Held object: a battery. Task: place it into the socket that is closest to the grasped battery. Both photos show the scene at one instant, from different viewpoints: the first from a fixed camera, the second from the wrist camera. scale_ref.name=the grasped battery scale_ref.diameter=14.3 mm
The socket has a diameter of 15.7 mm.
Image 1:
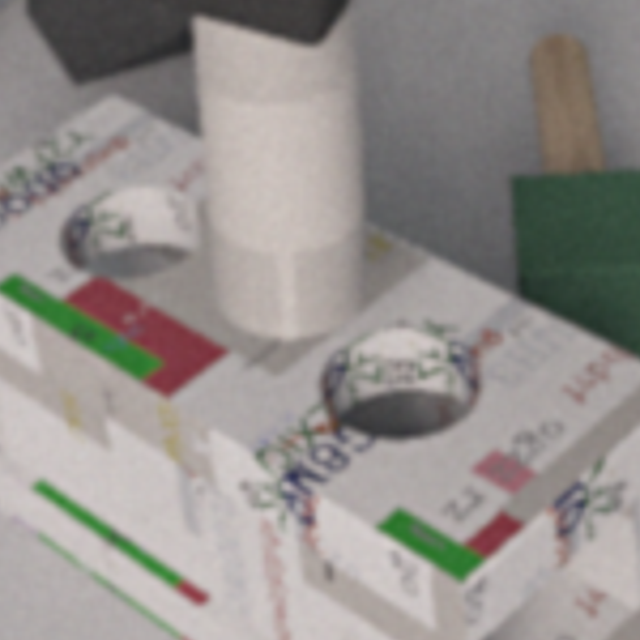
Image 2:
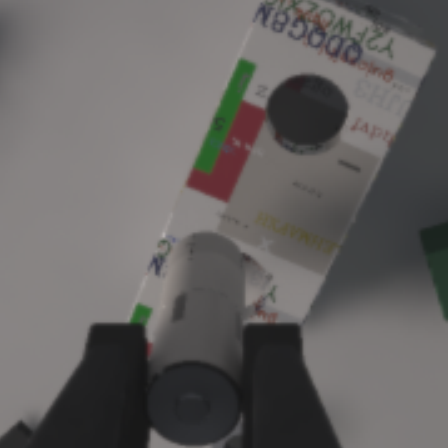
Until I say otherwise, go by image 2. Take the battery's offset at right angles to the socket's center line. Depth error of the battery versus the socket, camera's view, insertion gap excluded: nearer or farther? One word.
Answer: nearer
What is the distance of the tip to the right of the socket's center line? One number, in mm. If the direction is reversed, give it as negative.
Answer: -5.1
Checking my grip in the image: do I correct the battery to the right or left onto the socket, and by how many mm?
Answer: Right, 5.1 mm
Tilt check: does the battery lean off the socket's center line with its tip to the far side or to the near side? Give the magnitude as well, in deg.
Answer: near side, 1°
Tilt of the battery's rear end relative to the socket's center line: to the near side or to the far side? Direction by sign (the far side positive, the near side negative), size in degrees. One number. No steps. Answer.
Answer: 1
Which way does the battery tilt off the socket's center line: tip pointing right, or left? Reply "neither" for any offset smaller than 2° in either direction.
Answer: left
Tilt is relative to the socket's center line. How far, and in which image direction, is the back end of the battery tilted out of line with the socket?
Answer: 4° to the right
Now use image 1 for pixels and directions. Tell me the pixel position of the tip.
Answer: (291, 293)
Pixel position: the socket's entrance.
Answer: (400, 383)
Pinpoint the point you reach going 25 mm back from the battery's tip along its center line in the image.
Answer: (277, 65)
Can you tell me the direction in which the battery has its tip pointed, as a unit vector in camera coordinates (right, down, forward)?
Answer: [0.09, 0.88, 0.46]
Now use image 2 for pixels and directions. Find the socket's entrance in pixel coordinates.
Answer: (229, 287)
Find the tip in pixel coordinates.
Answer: (206, 266)
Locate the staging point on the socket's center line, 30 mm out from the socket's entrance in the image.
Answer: (215, 352)
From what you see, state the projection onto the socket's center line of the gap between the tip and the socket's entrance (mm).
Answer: 11.6 mm
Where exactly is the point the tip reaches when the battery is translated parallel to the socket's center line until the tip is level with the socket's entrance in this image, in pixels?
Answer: (212, 245)
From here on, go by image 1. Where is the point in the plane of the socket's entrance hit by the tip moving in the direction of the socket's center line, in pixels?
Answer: (303, 388)
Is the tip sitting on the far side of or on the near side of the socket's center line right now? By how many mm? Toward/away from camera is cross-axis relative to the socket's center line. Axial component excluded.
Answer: far side, 0.7 mm
